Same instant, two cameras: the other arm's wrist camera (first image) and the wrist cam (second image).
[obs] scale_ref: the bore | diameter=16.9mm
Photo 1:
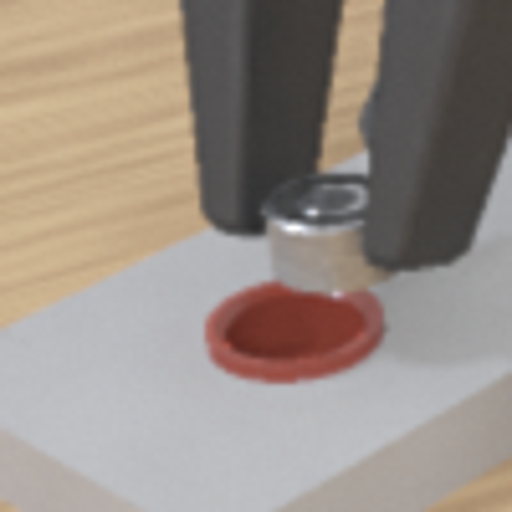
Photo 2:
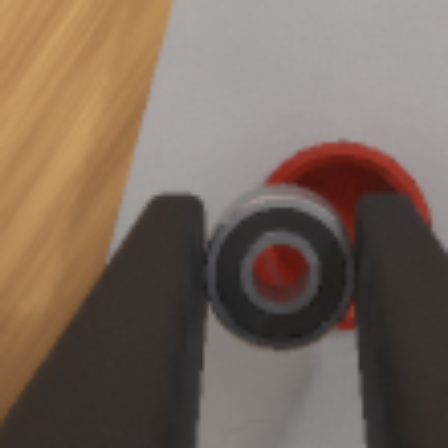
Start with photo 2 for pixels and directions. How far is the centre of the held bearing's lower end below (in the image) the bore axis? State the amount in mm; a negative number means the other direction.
0.8
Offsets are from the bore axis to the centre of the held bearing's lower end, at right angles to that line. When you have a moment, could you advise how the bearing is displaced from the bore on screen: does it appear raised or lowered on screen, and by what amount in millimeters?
Lowered, 0.8 mm
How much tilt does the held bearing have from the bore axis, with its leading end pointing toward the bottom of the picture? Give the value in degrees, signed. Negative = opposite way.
-1
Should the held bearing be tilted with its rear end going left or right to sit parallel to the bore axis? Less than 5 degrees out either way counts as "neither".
neither
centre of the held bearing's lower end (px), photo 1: [340, 260]
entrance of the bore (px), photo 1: [293, 319]
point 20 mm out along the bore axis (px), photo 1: [275, 169]
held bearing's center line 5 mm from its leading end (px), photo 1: [336, 222]
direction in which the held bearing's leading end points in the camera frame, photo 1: [0.08, 0.87, 0.49]
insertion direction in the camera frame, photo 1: [0.08, 0.85, 0.51]
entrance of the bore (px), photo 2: [341, 236]
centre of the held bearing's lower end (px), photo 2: [279, 258]
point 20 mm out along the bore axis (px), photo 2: [350, 269]
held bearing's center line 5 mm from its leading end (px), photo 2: [280, 267]
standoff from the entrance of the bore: 9.2 mm
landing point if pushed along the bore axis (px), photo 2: [279, 243]
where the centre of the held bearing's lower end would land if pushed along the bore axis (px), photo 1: [347, 328]
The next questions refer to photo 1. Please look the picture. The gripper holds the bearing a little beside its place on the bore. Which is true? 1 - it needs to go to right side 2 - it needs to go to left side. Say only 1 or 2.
2
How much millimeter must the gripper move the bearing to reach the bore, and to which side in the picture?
6.2 mm to the left
